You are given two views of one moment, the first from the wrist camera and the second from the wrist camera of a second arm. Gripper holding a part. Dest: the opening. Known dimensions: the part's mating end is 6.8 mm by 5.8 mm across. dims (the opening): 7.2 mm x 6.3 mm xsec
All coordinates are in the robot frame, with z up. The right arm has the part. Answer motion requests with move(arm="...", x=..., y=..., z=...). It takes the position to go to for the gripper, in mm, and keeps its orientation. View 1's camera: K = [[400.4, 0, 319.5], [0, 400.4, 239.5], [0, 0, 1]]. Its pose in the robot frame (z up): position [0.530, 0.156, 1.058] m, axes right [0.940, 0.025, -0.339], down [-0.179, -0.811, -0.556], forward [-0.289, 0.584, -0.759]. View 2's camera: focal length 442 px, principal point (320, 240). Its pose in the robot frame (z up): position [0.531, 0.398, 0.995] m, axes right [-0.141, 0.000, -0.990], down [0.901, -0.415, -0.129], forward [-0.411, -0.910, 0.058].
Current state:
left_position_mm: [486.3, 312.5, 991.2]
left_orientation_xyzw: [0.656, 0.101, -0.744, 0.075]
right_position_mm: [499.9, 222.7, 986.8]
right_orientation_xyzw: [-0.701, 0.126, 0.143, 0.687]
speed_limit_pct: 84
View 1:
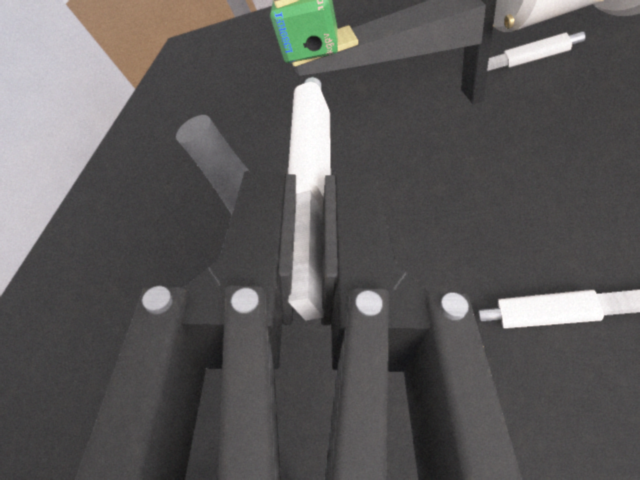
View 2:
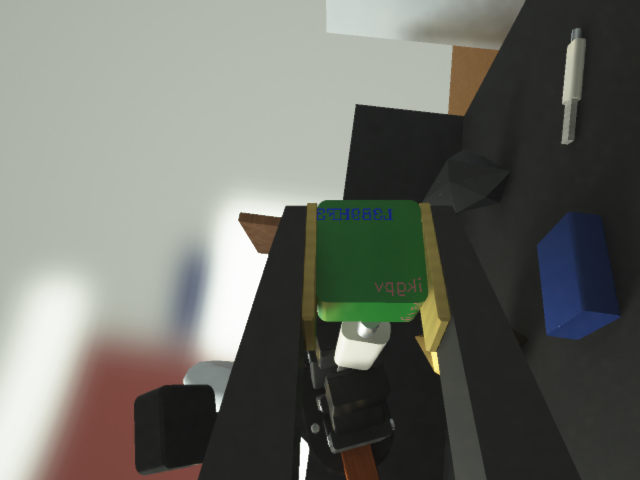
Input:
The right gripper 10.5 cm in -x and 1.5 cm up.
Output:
move(arm="right", x=394.9, y=222.7, z=1001.8)
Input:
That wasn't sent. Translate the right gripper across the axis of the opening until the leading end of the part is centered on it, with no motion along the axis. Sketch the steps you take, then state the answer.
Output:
Now at [499.9, 222.7, 986.8]
Move by [0.0, 0.0, 0.1]
x: 499.9 + 0.0 = 499.9
y: 222.7 + 0.0 = 222.7
z: 986.8 + 0.1 = 986.9
Answer: move(arm="right", x=499.9, y=222.7, z=986.9)
